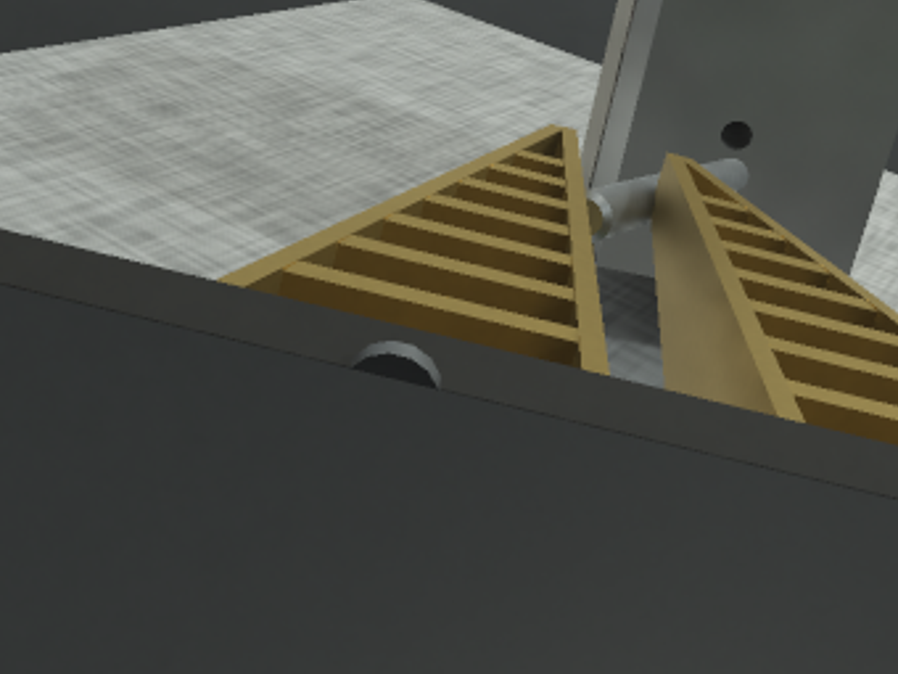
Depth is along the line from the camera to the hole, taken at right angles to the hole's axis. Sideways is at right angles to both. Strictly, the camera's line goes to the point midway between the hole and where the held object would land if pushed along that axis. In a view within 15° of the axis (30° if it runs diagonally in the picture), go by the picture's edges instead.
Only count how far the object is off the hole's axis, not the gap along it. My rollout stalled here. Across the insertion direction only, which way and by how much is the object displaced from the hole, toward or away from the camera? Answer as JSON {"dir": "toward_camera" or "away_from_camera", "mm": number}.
{"dir": "toward_camera", "mm": 4}
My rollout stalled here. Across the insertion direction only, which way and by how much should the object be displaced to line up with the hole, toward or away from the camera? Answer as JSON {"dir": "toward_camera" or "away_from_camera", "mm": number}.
{"dir": "away_from_camera", "mm": 4}
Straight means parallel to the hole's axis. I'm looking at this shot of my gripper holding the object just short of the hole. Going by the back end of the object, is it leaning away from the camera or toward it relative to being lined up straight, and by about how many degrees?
Toward the camera, 24°
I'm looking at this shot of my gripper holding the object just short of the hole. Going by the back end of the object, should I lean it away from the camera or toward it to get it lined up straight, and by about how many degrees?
Away from the camera, 24°
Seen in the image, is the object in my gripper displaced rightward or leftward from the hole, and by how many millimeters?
Leftward, 3 mm
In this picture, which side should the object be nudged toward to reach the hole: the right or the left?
It should be nudged toward the right.
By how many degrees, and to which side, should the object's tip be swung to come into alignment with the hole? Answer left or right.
11 degrees, left
